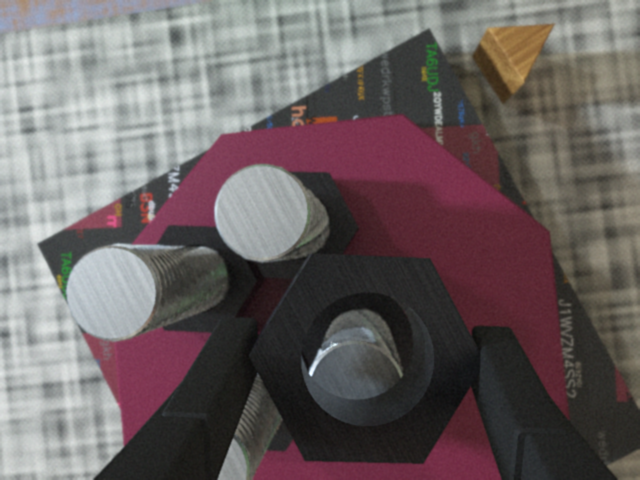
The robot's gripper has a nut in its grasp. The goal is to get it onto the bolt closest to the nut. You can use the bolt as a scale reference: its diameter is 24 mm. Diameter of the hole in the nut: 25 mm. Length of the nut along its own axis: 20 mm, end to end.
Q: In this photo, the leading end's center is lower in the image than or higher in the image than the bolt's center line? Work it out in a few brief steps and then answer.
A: Leading end at (357, 342), bolt at (355, 390)
Gap along the axis ≈ 8.6 mm
Pushed straight on, it lands at (357, 337)
Its miss has a component of 53.6 px up in the image
Scale that way ≈ 4.29 px/mm
Offset = 53.6 / 4.29 = 12.5 mm
Final answer: higher

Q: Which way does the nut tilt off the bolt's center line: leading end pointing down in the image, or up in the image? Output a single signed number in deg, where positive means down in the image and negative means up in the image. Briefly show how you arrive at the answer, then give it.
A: Leading end at (357, 342)
20 mm back along its center line: (367, 358)
If it were straight, that would be at (355, 358)
The difference has a component of 0.2 px down in the image
At about 5.36 px/mm, that's 0.2 / 5.36 = 0.0 mm
Its back end leans asin(0.0 / 20) = 0° that way
Final answer: 0

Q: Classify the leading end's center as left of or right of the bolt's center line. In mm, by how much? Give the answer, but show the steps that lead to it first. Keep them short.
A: Leading end at (357, 342), bolt at (355, 390)
Gap along the axis ≈ 8.6 mm
Pushed straight on, it lands at (357, 337)
Its miss has a component of 1.9 px right
Scale that way ≈ 4.29 px/mm
Offset = 1.9 / 4.29 = 0.4 mm
Final answer: 0.4 mm right

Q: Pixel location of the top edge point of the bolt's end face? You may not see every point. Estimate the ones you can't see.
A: (355, 344)

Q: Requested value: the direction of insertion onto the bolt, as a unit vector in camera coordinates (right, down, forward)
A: [0.07, 0.02, 1.00]

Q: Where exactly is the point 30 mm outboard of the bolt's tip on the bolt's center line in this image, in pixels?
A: (353, 427)

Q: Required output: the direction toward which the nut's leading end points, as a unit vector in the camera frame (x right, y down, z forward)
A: [-0.04, 0.02, 1.00]
